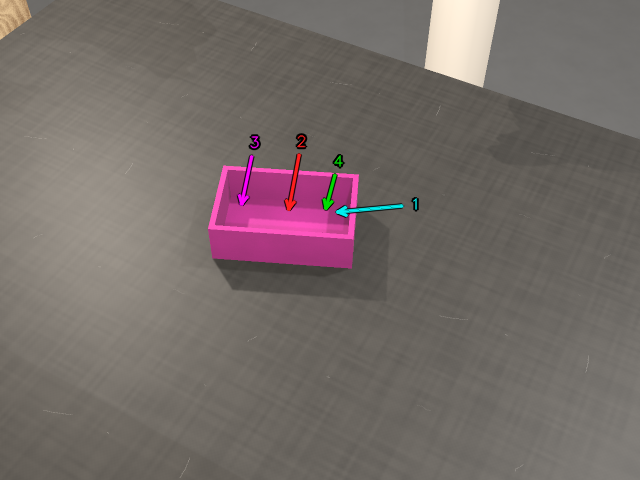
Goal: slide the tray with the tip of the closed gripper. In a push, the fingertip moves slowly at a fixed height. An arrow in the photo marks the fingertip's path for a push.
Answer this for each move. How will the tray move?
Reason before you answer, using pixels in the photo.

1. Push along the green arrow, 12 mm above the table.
Center of mass: [286, 219]
Path: [334, 175] to [326, 208]
Looking along the push, its line passes 26 mm left of the center of mass.
Pushing on the left turns it clockwise.
Answer: It slides, and turns clockwise by about 15° (seen from above).
